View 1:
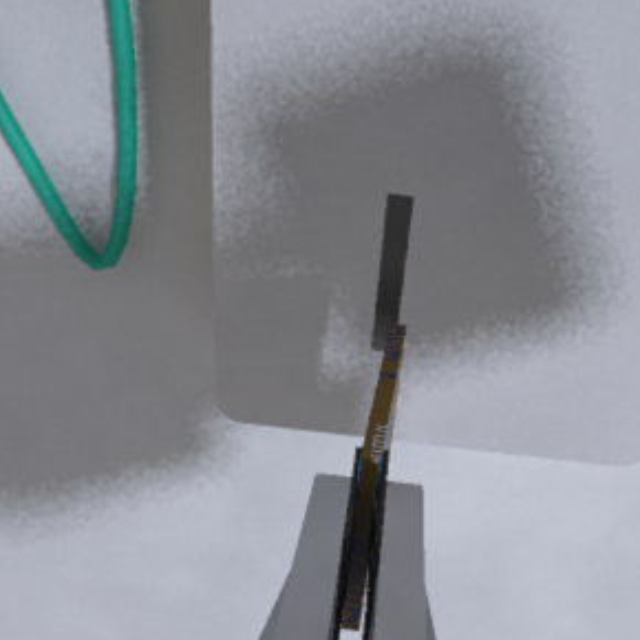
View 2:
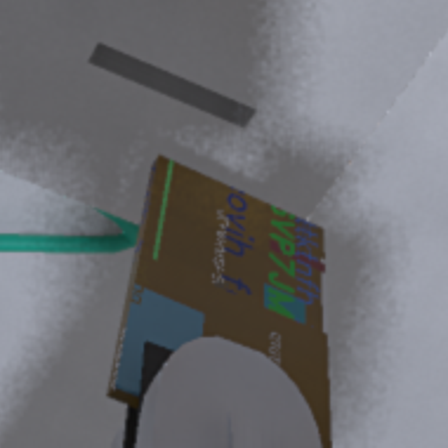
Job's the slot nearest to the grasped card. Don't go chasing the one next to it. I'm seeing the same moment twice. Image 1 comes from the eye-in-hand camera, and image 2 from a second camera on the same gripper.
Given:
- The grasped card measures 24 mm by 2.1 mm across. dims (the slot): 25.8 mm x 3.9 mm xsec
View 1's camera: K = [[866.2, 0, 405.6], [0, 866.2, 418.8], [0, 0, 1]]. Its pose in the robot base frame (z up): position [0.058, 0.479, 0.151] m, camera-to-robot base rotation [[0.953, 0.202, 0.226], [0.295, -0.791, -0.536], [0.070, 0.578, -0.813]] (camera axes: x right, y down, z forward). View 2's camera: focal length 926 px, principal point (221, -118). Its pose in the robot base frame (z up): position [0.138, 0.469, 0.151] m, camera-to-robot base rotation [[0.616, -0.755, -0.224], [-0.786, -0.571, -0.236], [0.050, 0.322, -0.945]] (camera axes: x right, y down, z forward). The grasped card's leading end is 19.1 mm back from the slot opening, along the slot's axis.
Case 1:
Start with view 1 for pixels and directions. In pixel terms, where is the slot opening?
(391, 277)

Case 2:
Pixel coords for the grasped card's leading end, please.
(389, 401)

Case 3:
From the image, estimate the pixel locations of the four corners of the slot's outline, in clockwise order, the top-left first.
(387, 193), (414, 196), (395, 352), (370, 349)

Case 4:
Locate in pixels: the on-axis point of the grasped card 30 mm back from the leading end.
(361, 539)

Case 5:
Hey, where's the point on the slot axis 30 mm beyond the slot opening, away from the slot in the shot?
(378, 384)

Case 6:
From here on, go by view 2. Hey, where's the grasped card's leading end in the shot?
(238, 195)

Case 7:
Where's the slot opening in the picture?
(173, 86)

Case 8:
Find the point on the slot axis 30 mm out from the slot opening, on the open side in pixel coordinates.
(161, 243)

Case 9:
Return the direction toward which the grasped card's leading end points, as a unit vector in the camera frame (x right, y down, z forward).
[0.07, -0.43, 0.90]

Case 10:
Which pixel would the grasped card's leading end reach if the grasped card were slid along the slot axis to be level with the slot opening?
(236, 102)

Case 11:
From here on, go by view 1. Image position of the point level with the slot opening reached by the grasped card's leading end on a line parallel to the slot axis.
(395, 334)

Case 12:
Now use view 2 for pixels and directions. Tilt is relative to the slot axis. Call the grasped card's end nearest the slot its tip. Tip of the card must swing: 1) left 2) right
1

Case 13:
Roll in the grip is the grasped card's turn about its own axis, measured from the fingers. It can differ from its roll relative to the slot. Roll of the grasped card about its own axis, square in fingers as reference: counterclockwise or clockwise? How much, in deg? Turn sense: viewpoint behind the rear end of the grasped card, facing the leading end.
0 degrees

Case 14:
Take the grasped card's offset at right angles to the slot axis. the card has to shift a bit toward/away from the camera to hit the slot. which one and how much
toward, 2.6 mm

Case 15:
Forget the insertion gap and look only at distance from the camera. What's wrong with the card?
Too far from the camera.

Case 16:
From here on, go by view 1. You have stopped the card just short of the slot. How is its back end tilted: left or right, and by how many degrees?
Left, 3°
